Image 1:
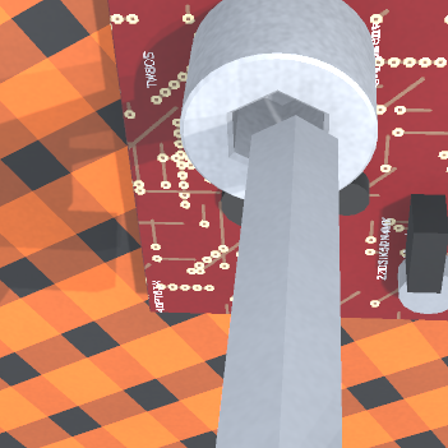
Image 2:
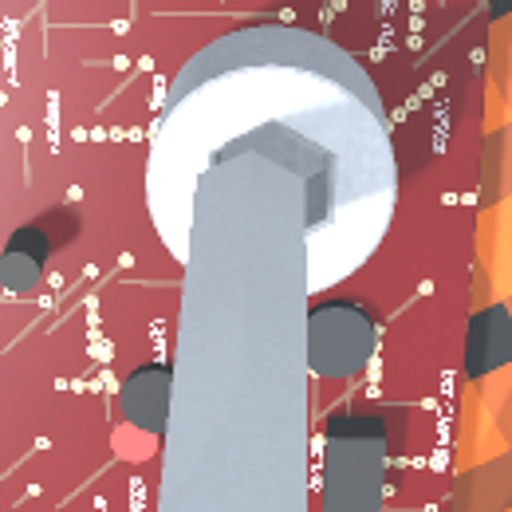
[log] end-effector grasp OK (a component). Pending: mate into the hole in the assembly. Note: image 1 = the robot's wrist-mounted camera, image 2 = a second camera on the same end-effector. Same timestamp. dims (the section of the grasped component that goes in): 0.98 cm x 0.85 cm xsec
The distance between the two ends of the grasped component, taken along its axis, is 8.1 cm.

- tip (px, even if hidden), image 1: [293, 155]
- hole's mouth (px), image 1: [277, 136]
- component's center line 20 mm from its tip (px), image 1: [287, 274]
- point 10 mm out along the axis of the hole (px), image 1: [273, 203]
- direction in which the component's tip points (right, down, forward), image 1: [0.10, -0.56, 0.82]
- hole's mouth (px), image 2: [271, 188]
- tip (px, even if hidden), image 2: [249, 200]
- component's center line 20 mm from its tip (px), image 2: [241, 358]
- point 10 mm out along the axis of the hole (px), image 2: [270, 237]
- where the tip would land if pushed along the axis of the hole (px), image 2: [250, 187]
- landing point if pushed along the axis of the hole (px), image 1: [294, 137]

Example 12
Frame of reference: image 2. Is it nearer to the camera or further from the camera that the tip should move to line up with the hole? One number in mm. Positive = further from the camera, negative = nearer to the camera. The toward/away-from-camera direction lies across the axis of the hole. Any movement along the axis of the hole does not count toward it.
0.0

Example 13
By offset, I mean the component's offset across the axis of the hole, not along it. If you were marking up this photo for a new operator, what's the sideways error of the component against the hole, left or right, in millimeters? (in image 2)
Left, 1.7 mm

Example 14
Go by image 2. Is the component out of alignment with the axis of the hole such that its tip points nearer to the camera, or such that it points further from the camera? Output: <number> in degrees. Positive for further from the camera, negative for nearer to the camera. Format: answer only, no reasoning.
-10

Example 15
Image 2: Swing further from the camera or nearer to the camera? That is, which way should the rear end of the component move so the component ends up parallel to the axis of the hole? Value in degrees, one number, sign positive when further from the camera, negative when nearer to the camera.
-10

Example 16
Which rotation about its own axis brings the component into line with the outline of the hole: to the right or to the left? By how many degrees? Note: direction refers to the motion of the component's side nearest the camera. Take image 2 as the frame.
left, 2 degrees

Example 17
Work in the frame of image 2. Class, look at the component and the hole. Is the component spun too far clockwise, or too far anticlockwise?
clockwise
